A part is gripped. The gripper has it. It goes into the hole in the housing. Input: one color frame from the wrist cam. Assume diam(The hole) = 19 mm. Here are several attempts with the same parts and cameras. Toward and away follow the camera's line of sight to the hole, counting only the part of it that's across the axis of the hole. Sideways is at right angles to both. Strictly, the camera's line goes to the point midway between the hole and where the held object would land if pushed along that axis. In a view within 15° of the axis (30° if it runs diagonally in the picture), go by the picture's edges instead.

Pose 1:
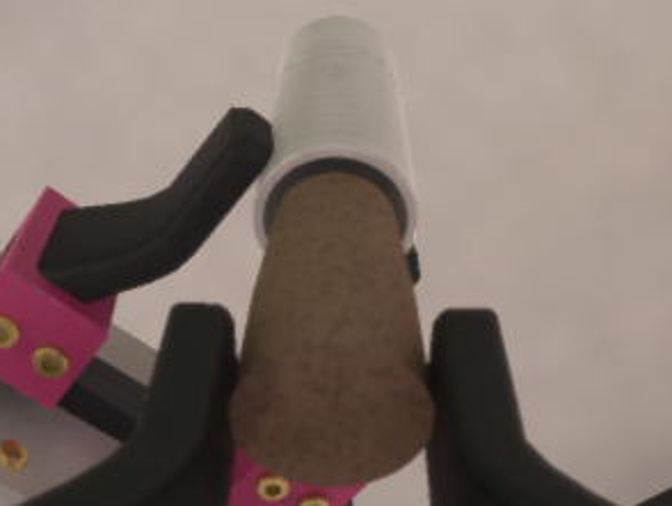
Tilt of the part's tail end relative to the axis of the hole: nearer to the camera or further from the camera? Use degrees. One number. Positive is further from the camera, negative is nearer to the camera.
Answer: 0
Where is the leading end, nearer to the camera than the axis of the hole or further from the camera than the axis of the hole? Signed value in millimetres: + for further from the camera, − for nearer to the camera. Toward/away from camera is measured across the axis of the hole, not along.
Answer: 0.0
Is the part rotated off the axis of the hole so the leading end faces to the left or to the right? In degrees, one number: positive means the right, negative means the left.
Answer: 0
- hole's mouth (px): (335, 221)
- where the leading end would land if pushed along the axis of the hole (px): (335, 221)

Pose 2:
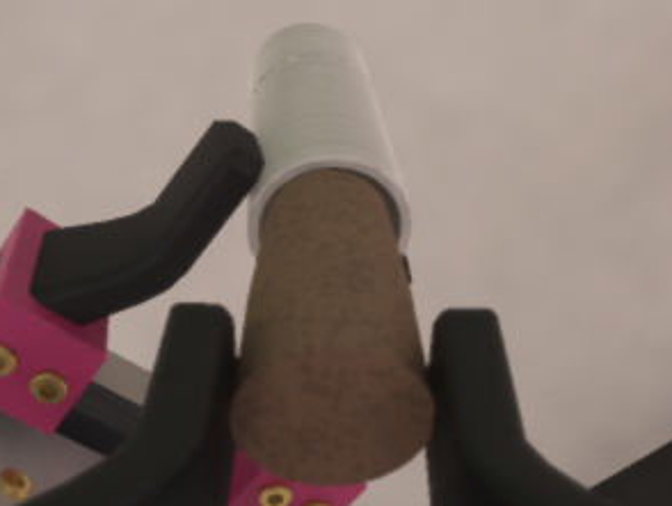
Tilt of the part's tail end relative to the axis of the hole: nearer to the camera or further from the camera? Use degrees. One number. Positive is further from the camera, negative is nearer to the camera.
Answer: 0
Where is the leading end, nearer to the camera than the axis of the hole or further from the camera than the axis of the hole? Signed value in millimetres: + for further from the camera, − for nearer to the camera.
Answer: -2.0
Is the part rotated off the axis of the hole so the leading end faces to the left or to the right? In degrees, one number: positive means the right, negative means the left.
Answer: 4
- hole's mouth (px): (330, 231)
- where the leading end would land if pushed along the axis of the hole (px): (327, 218)

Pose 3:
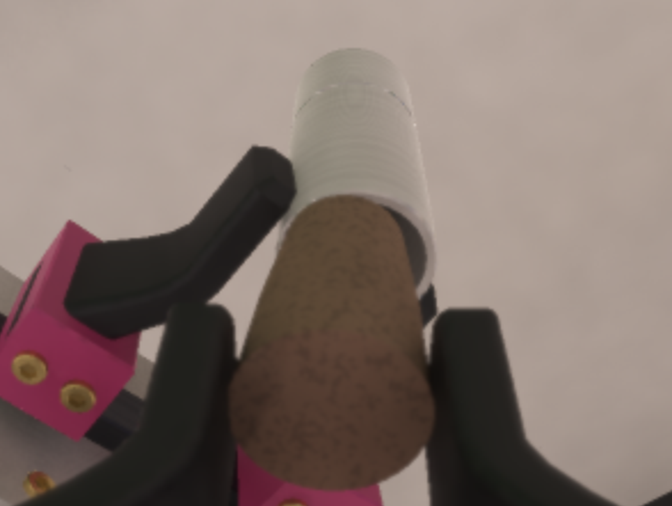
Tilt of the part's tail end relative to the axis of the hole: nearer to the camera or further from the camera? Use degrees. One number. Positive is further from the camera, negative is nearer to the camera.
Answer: -7
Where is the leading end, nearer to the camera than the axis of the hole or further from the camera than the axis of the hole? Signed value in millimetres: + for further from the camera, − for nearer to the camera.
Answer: -2.8
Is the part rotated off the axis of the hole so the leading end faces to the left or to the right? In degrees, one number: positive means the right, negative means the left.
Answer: 2
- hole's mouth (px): (356, 262)
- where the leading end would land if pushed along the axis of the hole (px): (344, 244)

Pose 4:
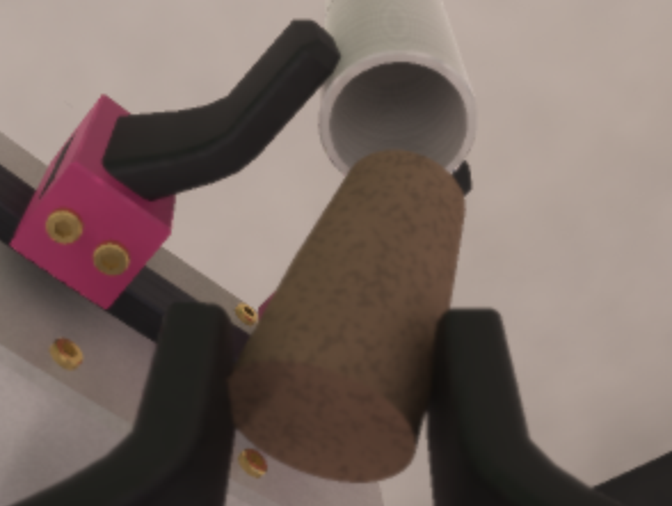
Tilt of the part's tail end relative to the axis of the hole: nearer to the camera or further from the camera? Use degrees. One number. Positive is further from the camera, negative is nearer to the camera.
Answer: 5
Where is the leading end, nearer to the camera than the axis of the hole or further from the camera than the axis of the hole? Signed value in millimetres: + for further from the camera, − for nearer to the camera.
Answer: 3.9
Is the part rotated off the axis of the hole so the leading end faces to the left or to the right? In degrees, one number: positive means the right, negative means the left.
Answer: 18
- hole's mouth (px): (398, 126)
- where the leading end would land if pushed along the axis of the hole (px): (398, 151)

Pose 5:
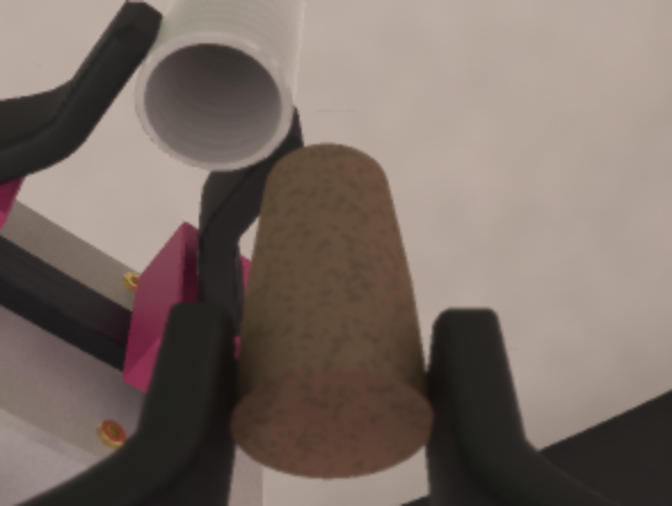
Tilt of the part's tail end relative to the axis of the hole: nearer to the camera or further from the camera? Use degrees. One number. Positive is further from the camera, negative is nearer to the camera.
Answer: 4
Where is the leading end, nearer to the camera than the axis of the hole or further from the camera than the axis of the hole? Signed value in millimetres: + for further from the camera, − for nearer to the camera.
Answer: 2.9
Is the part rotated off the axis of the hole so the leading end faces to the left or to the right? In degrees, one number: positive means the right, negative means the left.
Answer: -3
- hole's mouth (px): (212, 106)
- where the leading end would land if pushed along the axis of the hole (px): (328, 141)

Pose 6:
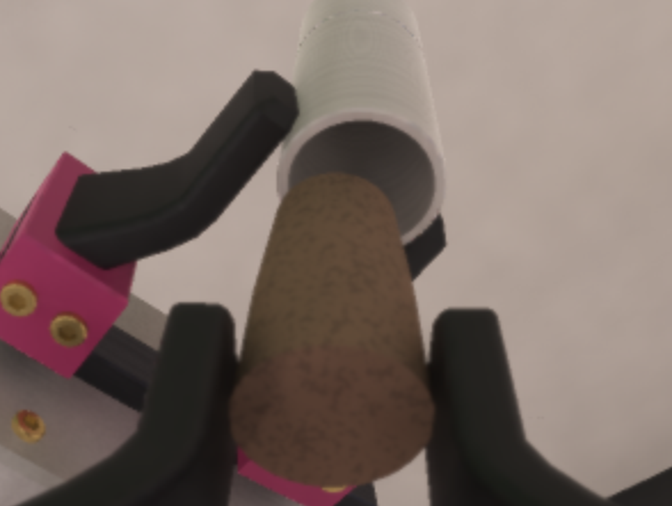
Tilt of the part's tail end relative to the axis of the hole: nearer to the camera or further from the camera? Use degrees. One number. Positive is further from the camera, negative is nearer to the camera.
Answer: -2
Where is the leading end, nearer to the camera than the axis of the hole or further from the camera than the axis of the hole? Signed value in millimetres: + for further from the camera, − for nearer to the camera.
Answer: 5.0
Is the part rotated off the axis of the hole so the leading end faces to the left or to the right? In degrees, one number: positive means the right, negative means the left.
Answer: -1
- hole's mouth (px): (361, 186)
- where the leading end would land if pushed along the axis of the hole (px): (335, 218)

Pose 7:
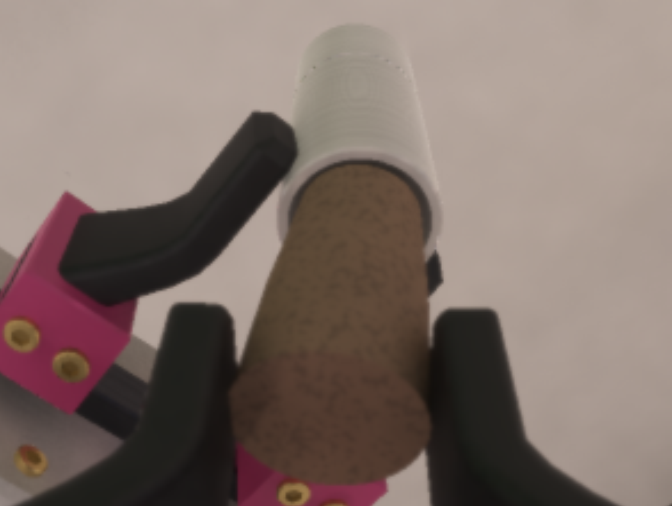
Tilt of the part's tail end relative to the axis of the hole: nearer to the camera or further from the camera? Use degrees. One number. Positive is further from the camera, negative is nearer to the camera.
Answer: 4
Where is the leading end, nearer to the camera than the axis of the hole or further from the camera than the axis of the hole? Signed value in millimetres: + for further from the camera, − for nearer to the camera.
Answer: -1.7
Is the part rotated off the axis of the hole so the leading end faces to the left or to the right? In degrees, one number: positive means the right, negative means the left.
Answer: 6
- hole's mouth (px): (359, 224)
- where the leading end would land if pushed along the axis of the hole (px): (359, 212)

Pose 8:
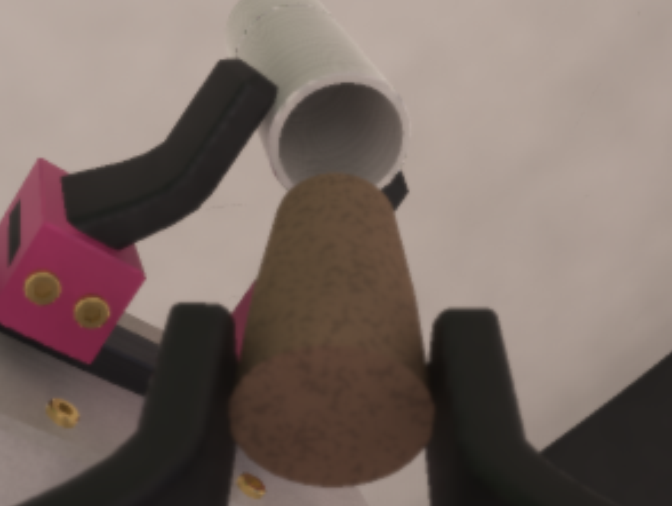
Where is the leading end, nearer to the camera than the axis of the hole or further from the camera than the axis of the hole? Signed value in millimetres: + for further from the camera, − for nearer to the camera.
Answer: 0.7
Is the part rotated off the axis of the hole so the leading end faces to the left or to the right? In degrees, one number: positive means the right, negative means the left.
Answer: 13
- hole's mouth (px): (341, 142)
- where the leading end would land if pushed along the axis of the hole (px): (307, 166)
